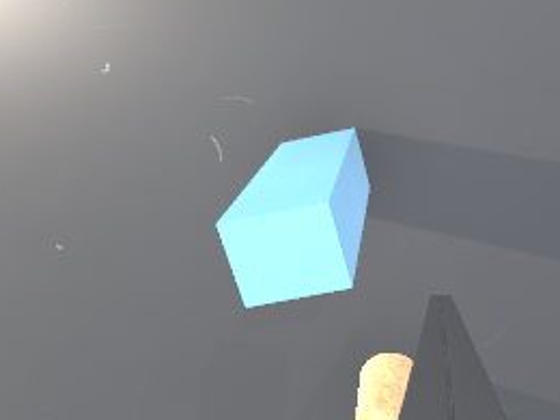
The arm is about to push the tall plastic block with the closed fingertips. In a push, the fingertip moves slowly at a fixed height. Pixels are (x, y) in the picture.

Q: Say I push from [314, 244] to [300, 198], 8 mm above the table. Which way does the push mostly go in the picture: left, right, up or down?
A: up

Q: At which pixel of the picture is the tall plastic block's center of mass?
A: [310, 201]

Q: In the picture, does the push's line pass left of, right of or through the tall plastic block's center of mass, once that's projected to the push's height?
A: Left of it

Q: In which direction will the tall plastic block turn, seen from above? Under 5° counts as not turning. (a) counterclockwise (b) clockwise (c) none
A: b
